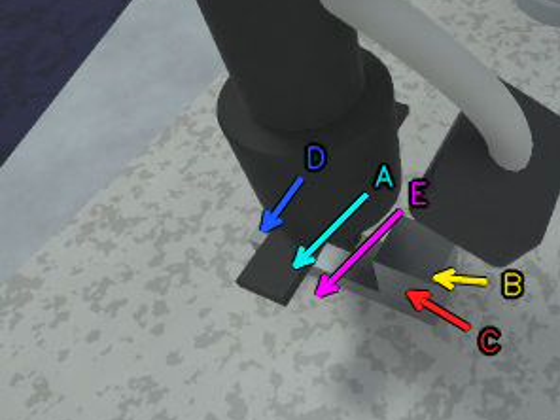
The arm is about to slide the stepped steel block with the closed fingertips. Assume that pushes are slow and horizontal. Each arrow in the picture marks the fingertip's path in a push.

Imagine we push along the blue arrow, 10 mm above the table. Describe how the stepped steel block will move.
It slides, and turns counterclockwise by about 15° (seen from above).
